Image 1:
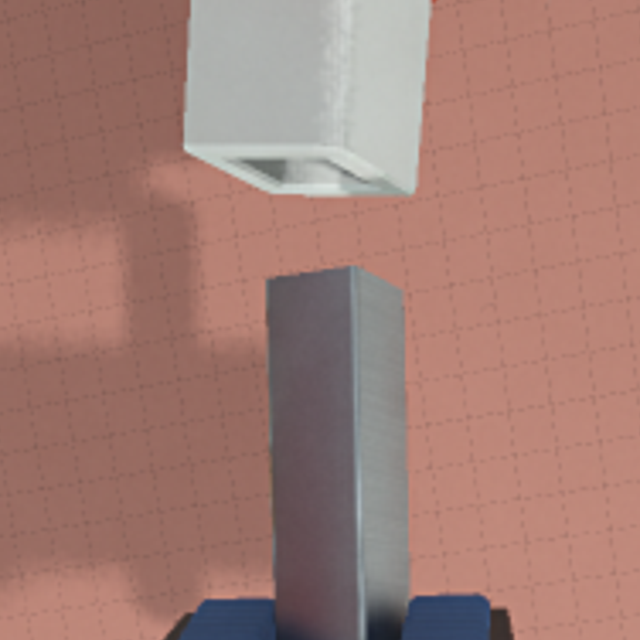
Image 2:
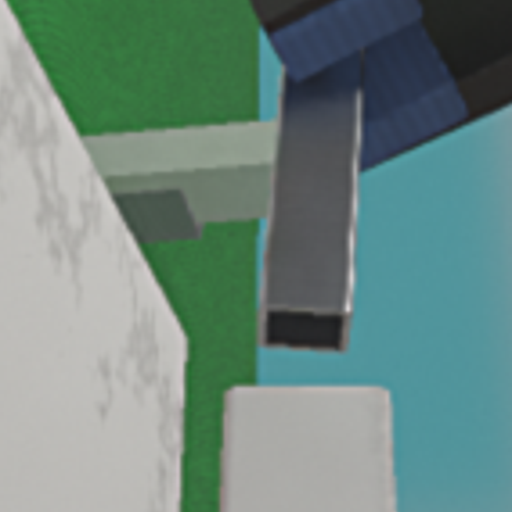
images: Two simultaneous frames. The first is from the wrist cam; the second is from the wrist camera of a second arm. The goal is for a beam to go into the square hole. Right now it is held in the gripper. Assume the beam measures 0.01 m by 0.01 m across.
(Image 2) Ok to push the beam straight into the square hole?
Not yet. Swing the beam's rear end 3 degrees left and 8 degrees away from the camera, pivoting on its tip. Twist it 2 degrees clockwise, as seen from its rear end. Shift the beam 4.2 mm away from the camera. Then guide it straight in.

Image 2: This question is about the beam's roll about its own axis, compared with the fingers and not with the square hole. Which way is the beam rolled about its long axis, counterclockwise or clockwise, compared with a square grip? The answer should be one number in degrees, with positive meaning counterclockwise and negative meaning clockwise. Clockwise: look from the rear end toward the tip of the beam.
23

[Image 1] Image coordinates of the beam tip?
(335,285)

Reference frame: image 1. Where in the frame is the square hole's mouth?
(302,174)

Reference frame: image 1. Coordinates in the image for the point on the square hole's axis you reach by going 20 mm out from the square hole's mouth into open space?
(287,390)

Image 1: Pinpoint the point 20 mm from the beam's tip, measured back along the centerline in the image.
(340,497)

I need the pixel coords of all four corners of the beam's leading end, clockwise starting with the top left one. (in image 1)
(261,278), (355,264), (406,292), (317,304)

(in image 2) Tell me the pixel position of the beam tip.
(304,330)

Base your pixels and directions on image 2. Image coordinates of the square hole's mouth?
(307,429)

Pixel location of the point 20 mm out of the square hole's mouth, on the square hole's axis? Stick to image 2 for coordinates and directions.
(307,281)

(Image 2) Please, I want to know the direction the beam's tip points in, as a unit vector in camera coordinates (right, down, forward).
[-0.06, 0.82, -0.57]

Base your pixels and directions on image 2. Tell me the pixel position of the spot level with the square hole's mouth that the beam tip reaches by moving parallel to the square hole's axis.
(304,407)

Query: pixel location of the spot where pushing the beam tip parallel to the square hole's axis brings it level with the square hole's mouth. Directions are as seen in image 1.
(343,176)

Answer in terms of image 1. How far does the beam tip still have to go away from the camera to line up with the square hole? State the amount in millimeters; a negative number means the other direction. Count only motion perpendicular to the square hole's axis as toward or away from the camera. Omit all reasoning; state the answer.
1.7

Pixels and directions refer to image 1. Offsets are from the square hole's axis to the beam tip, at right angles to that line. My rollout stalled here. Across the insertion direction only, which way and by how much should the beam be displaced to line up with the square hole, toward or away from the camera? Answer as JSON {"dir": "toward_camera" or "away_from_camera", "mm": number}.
{"dir": "away_from_camera", "mm": 1.7}
